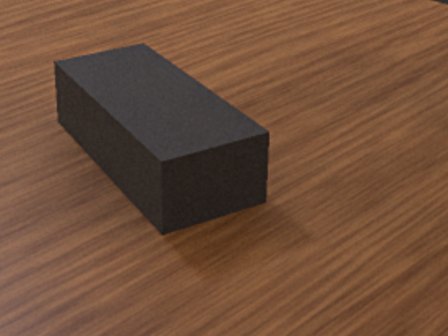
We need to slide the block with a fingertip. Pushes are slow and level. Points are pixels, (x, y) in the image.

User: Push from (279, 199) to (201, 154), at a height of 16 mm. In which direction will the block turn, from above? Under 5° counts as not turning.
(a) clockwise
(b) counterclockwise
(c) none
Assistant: c
